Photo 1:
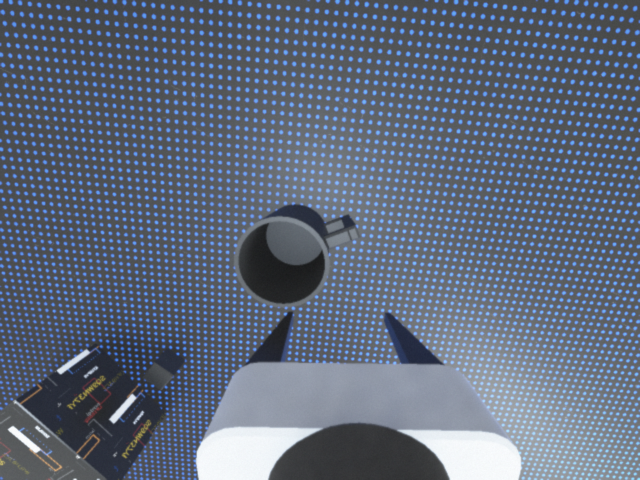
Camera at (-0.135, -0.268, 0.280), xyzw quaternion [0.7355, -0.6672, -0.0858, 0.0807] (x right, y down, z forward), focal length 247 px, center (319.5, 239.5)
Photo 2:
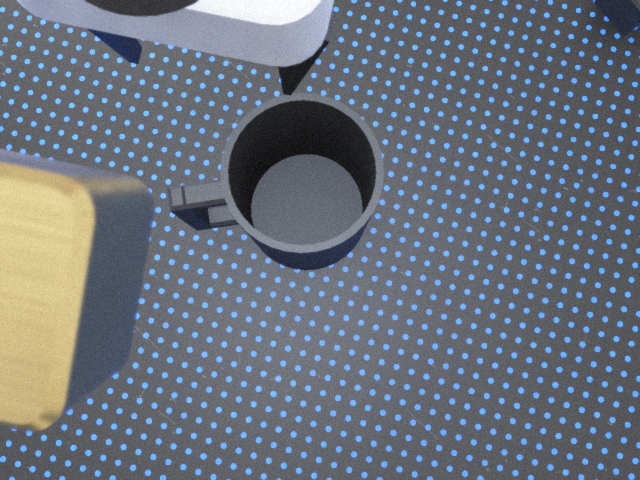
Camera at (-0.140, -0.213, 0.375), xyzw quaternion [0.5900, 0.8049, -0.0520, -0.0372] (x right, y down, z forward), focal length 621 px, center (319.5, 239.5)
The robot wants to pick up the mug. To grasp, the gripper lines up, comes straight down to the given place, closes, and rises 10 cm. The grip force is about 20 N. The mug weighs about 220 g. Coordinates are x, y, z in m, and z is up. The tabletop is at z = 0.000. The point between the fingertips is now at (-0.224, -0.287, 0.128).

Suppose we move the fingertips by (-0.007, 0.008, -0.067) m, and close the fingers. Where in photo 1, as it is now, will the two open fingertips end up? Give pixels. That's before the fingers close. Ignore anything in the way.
(293, 284) and (358, 284)

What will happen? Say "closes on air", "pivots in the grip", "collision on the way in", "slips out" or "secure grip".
collision on the way in
